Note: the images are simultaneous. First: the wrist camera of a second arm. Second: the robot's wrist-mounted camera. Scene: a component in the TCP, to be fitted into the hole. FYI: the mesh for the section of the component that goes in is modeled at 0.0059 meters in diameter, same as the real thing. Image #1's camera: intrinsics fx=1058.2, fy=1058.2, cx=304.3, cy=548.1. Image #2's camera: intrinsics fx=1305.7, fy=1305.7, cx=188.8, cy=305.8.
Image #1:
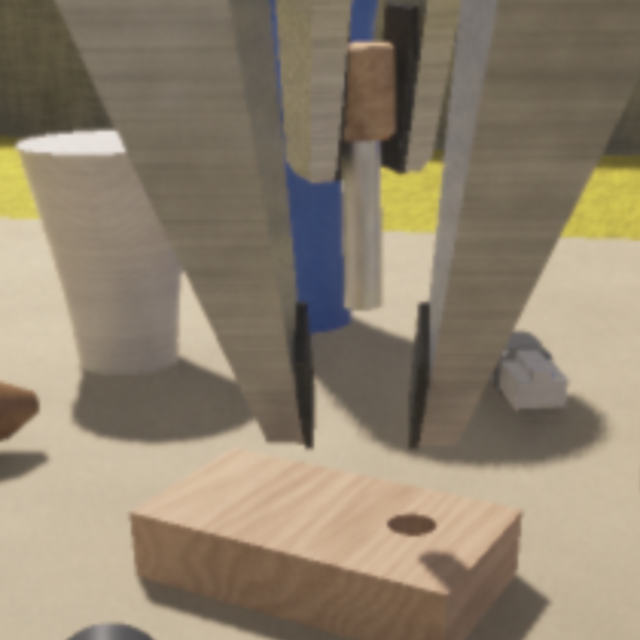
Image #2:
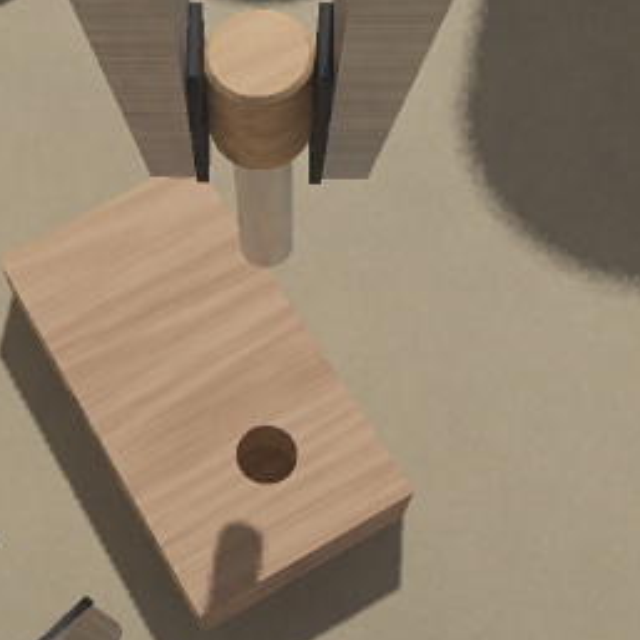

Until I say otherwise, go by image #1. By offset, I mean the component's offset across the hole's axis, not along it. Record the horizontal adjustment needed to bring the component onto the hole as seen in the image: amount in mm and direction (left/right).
8.3 mm right

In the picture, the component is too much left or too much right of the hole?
Too much left

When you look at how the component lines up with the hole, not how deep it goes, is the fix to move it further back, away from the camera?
No
